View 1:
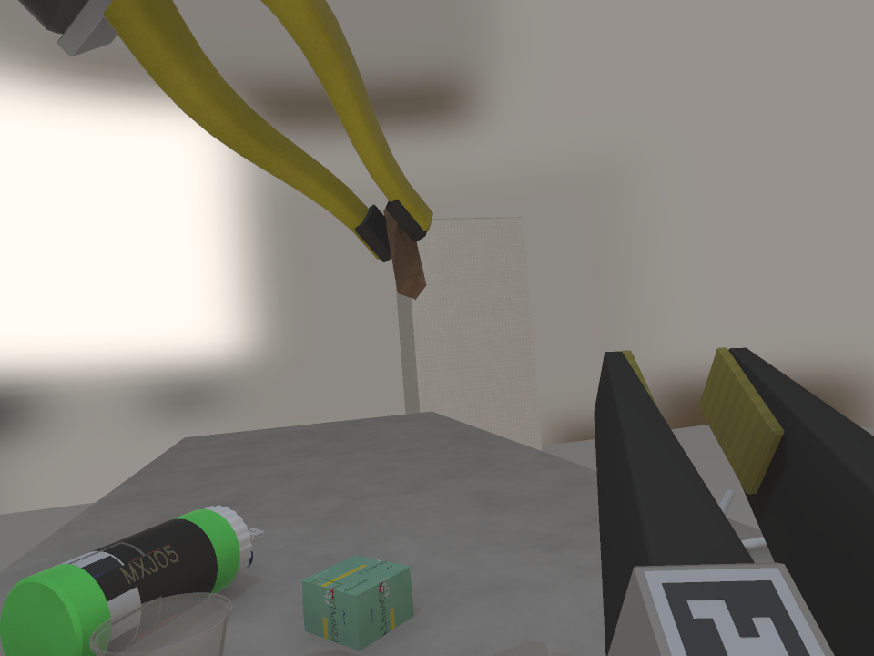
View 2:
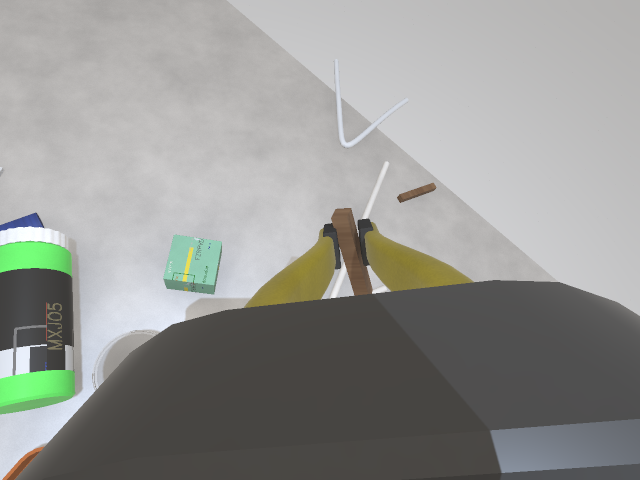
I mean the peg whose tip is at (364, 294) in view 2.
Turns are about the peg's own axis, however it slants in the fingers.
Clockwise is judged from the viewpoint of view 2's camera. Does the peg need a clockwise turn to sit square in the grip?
No

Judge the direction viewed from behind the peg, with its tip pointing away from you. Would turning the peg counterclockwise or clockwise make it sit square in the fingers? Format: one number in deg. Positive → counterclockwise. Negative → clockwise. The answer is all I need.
19

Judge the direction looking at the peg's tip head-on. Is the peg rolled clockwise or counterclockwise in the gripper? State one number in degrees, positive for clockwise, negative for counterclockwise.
-19
